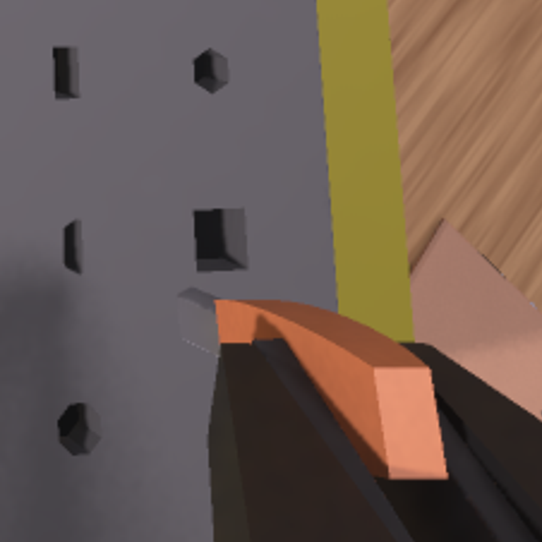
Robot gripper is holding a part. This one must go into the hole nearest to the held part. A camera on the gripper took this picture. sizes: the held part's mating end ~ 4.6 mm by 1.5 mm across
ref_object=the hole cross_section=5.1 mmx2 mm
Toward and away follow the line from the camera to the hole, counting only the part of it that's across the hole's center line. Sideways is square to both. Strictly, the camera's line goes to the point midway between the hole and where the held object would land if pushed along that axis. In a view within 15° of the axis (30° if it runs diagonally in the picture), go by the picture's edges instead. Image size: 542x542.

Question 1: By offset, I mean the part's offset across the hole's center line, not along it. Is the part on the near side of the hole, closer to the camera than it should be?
No

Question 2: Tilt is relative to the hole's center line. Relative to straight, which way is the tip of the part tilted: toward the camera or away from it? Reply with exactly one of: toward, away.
away

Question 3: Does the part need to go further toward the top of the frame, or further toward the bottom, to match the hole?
Further toward the top
